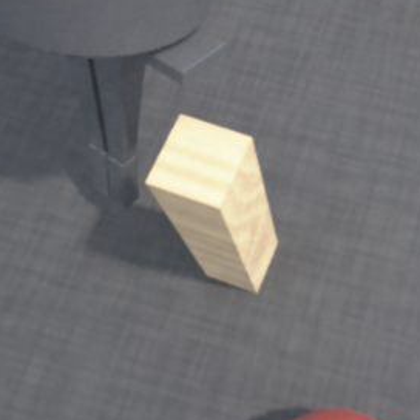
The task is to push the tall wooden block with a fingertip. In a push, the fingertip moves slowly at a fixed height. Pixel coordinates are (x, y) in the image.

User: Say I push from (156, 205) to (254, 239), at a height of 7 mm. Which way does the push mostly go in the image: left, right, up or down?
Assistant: right

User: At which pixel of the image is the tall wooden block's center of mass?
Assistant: (225, 219)

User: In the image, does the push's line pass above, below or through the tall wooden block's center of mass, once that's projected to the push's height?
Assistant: Above it

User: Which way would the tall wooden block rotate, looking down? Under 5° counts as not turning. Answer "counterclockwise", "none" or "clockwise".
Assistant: clockwise
